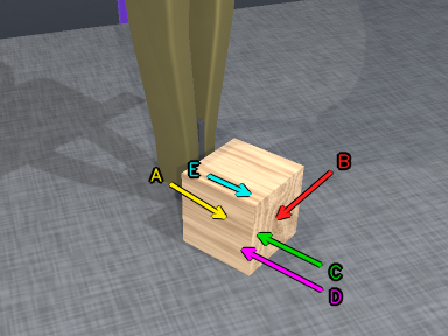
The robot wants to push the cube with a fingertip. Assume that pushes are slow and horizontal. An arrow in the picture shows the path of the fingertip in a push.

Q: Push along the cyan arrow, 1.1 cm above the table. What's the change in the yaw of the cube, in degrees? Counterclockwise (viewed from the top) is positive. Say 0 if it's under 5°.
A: -24
